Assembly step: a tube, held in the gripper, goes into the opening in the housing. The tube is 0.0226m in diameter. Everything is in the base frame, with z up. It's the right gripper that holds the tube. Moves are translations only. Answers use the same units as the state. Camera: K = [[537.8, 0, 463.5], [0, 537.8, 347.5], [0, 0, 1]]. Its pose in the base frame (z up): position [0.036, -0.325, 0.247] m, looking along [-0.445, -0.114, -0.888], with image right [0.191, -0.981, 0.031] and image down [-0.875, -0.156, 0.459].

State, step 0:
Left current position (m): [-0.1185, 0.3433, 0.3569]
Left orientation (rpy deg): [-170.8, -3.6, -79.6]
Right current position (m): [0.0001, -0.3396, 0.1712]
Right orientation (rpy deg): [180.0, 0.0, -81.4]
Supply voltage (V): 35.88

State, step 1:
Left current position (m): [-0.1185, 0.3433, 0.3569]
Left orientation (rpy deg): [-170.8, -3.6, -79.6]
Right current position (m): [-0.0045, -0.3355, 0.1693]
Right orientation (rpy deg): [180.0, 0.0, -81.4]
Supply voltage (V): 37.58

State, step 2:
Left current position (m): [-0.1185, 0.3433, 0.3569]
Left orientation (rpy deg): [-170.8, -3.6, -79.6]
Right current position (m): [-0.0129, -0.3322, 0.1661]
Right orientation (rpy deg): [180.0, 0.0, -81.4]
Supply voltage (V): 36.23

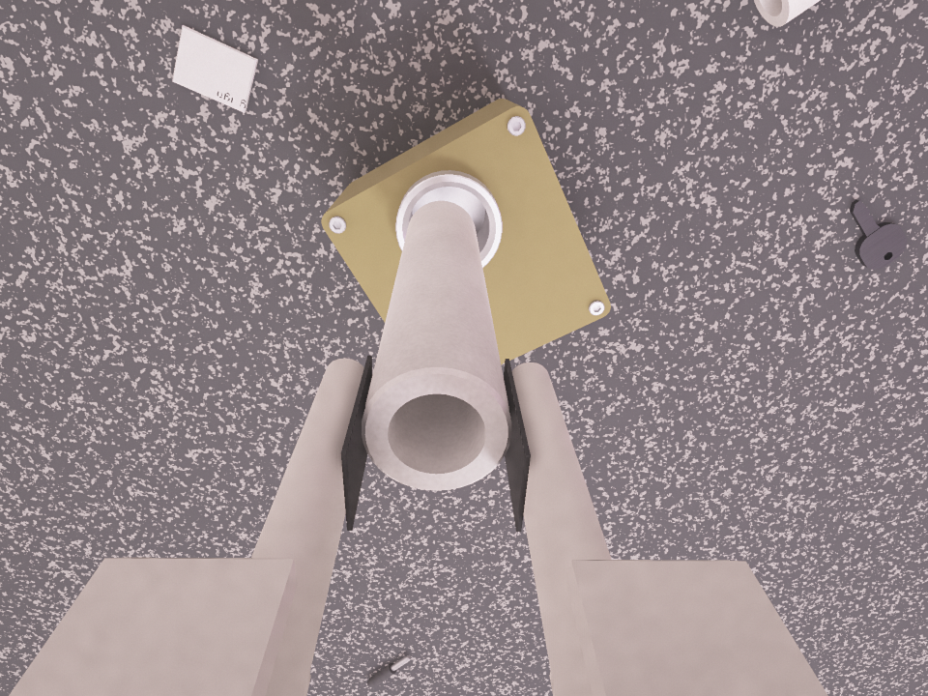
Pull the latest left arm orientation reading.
[-170.8, -3.6, -79.6]
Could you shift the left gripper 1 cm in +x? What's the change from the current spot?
[0.0100, 0.0000, 0.0000]
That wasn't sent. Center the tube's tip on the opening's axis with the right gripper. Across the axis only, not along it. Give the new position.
[-0.0125, -0.3347, 0.1661]
